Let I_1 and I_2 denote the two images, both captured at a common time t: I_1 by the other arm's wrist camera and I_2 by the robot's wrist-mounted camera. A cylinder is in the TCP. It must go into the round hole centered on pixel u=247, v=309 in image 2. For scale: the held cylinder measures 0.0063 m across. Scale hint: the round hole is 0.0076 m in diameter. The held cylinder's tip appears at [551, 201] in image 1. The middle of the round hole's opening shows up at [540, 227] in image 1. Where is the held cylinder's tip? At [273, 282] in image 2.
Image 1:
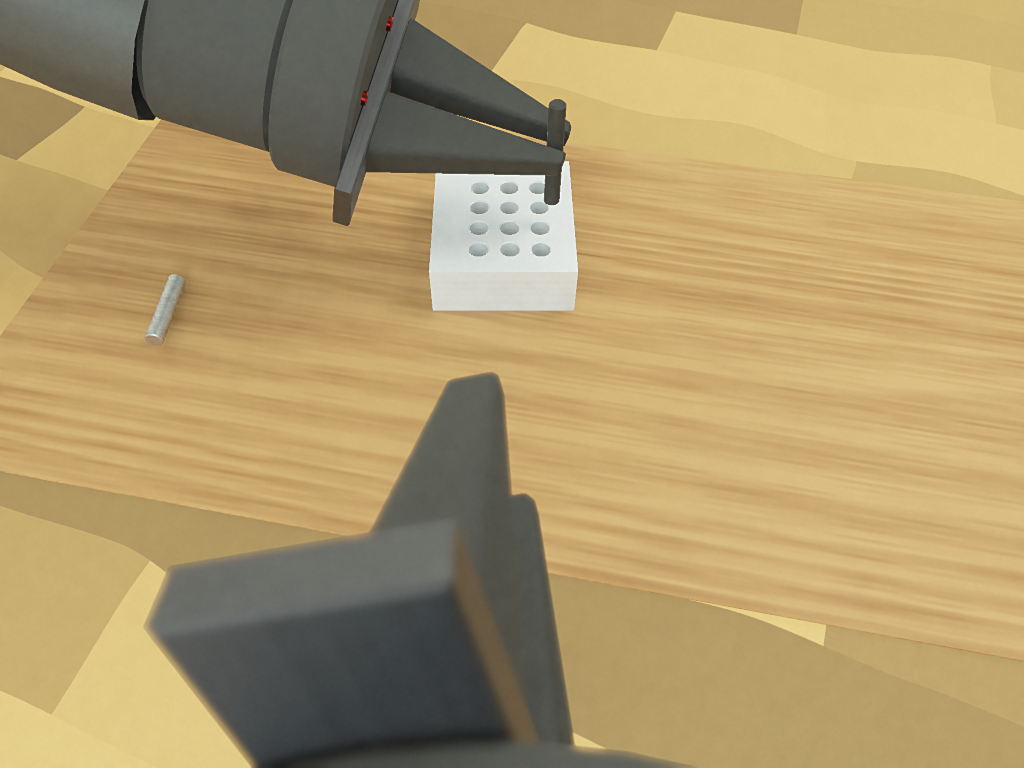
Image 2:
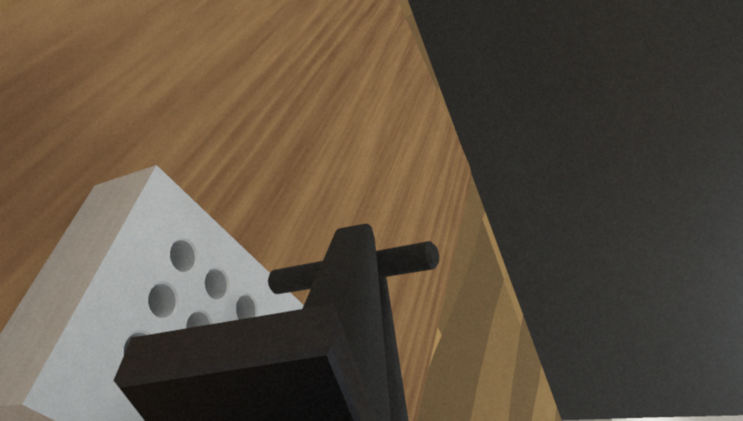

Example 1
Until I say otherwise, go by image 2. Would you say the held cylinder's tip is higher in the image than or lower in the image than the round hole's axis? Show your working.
Tip at [273, 282], round hole at [247, 309]
Gap along the axis ≈ 10.0 mm
Pushed straight in, it lands at [243, 287]
Its miss has a component of 22.1 px toward the top of the picture
Scale that way ≈ 3.85 px/mm
Offset = 22.1 / 3.85 = 5.7 mm
Answer: higher
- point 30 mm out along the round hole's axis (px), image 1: [543, 167]
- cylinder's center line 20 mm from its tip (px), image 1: [554, 160]
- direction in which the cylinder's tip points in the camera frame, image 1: [-0.01, 0.60, 0.80]
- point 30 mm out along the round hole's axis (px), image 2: [344, 294]
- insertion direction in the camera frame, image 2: [-0.87, 0.19, 0.46]
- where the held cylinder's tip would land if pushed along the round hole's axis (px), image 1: [550, 221]
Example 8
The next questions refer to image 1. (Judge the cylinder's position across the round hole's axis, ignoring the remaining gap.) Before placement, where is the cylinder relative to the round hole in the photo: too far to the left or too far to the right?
It's too far to the right.
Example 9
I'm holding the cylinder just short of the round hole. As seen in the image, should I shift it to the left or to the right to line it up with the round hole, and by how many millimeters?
To the left, 4.0 mm
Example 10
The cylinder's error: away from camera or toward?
Away from the camera.
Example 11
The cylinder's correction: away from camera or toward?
Toward the camera.
